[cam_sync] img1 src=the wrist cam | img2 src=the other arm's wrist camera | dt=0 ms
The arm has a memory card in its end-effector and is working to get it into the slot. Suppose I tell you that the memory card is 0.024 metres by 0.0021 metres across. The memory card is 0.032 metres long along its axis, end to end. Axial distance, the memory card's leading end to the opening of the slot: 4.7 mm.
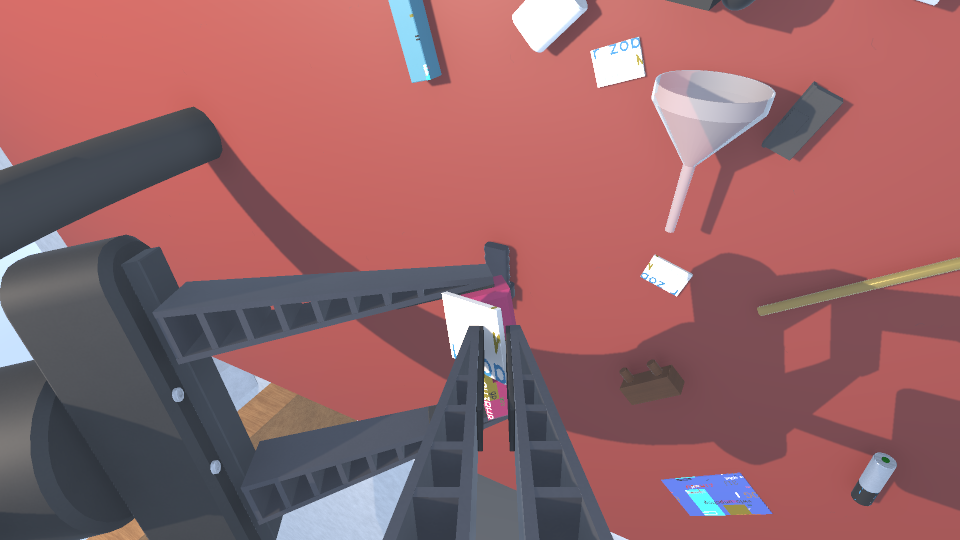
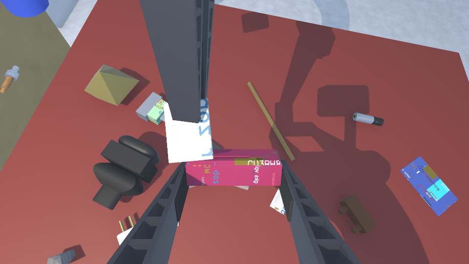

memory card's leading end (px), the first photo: [449, 324]
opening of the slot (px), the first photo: [490, 355]
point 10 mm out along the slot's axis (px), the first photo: [496, 369]
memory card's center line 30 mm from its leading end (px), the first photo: [499, 345]
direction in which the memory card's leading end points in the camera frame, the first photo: [-0.56, -0.13, 0.82]
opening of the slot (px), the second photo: [228, 157]
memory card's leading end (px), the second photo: [191, 161]
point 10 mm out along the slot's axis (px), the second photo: [228, 141]
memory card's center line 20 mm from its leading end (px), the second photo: [187, 123]
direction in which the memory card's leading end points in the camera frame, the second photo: [0.10, 0.99, -0.03]
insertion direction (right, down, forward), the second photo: [0.00, 0.92, 0.40]
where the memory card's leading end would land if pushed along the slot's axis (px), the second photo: [191, 168]
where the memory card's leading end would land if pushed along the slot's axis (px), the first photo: [447, 318]
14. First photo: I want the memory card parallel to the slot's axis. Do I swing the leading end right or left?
right
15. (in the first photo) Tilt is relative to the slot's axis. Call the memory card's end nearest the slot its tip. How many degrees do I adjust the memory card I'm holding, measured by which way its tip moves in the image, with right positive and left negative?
26°
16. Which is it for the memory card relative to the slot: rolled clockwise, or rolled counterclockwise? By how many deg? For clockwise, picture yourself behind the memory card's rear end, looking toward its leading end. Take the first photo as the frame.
clockwise, 6°
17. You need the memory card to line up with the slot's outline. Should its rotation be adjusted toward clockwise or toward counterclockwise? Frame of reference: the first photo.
It should be adjusted toward counterclockwise.
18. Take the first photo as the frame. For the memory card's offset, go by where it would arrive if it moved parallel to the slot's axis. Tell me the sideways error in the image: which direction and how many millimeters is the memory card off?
Left, 10.8 mm
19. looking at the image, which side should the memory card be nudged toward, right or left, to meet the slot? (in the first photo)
right
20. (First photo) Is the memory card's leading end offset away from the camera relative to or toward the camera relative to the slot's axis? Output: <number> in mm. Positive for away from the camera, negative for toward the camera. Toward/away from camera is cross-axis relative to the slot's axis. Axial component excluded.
-20.7
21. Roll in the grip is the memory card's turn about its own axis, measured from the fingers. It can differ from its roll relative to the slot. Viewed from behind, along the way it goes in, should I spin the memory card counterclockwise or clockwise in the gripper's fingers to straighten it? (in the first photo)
clockwise
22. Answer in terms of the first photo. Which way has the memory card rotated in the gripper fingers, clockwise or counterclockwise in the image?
Counterclockwise
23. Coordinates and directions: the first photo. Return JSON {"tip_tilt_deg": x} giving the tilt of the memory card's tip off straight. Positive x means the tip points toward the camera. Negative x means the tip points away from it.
{"tip_tilt_deg": -4}
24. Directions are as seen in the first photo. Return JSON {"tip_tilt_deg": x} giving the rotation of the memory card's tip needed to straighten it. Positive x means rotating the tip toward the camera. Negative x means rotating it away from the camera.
{"tip_tilt_deg": 4}
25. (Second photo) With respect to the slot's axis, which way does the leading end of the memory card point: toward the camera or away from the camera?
toward
